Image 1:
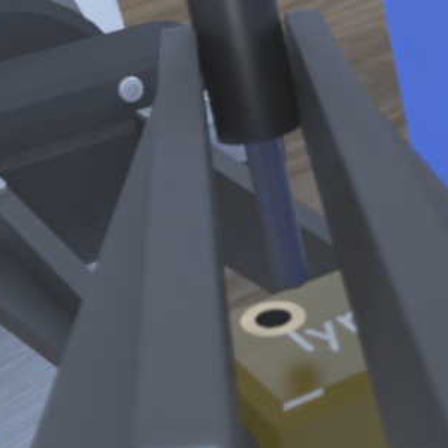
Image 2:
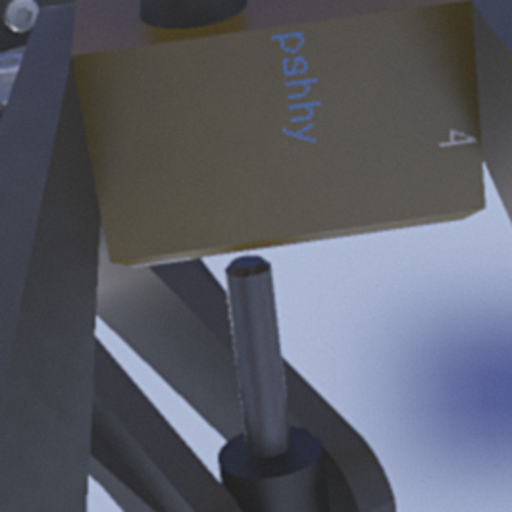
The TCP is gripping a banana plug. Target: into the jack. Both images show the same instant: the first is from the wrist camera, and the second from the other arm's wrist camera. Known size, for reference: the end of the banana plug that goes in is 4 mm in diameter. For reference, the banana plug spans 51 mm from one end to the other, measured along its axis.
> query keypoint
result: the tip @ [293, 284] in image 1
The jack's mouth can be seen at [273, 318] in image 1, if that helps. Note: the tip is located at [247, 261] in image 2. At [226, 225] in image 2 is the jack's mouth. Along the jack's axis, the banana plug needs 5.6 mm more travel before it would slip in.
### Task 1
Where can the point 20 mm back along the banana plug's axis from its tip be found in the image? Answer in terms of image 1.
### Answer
[255, 113]

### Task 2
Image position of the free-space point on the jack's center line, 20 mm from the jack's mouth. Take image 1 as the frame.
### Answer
[252, 159]

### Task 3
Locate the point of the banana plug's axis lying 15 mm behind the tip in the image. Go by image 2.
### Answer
[266, 420]

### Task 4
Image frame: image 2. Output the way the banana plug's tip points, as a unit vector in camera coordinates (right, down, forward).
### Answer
[-0.10, -0.95, -0.28]

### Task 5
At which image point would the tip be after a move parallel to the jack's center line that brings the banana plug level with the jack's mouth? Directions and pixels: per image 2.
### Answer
[238, 203]

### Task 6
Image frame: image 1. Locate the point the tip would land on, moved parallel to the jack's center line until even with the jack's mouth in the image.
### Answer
[298, 327]

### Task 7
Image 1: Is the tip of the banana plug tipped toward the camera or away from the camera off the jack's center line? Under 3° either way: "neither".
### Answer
toward

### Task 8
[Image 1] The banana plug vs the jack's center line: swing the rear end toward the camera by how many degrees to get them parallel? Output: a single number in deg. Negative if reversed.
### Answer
7

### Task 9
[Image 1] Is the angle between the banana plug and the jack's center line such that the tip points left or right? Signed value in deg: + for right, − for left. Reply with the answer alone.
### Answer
5

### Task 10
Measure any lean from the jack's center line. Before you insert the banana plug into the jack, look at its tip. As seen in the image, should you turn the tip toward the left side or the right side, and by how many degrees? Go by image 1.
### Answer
The left side, 5 degrees

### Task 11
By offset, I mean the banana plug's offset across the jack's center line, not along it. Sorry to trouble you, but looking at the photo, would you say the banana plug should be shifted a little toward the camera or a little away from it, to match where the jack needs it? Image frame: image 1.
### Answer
away

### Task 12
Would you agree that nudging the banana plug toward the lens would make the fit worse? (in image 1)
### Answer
Yes

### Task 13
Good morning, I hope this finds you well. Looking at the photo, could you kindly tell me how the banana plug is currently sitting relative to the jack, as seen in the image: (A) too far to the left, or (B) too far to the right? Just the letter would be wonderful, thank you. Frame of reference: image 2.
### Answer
B

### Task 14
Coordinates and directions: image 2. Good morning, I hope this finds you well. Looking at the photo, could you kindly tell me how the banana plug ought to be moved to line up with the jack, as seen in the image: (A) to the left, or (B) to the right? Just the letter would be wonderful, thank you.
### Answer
A
